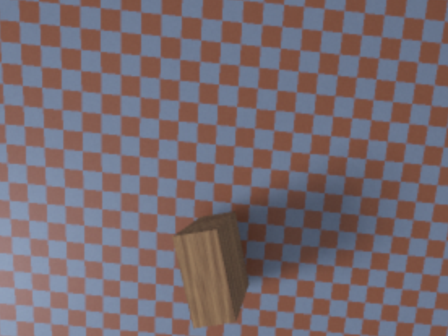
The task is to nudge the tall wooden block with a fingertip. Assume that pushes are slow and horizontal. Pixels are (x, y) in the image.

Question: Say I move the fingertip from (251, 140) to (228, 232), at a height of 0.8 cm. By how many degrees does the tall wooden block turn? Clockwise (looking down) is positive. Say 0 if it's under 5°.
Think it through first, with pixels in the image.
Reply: In the image, it goes mostly down.
The center of mass is at (216, 263). Projected to the push's height, it's at (223, 253).
The push's line passes through the center of mass.
Pushing down, through the center of mass, slides it with almost no turn.
Answer: 0
